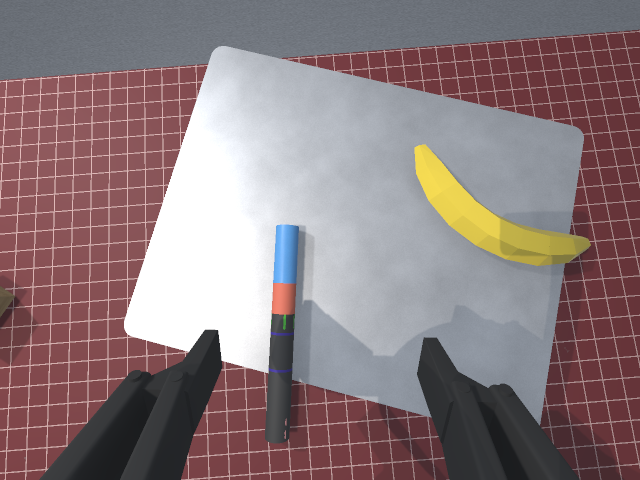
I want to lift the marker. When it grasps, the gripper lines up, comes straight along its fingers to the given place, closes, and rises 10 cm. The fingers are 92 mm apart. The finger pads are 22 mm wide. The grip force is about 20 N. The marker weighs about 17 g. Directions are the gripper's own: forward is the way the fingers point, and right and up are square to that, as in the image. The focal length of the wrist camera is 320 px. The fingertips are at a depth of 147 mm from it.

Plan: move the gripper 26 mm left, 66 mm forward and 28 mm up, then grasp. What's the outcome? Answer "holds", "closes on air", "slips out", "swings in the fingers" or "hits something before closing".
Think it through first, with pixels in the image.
Open fingertips: [208, 238] and [356, 243]
Their height above the table: 37 mm
Way in: clear.
Between the pads: nothing. They close 17 mm short of it.
Answer: closes on air

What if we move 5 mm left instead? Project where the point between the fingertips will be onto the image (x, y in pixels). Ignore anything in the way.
[308, 352]

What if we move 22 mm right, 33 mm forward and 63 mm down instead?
[353, 396]

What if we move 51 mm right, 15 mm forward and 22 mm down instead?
[416, 368]

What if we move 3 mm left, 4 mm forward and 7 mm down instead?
[313, 359]

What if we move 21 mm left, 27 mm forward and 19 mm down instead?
[282, 345]

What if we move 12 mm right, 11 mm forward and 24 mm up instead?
[348, 295]
